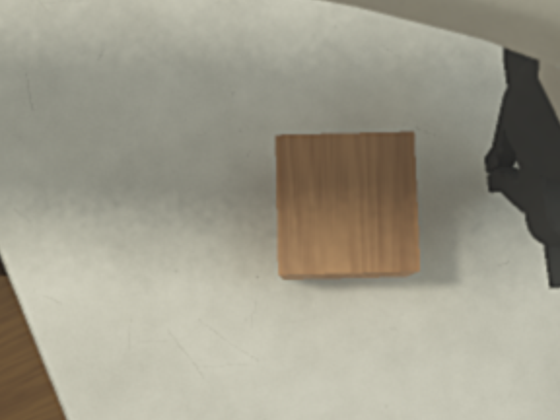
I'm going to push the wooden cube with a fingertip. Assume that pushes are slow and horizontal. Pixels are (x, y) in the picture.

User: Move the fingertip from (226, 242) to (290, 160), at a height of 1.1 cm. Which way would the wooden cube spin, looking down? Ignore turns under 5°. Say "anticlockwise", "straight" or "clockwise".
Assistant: clockwise
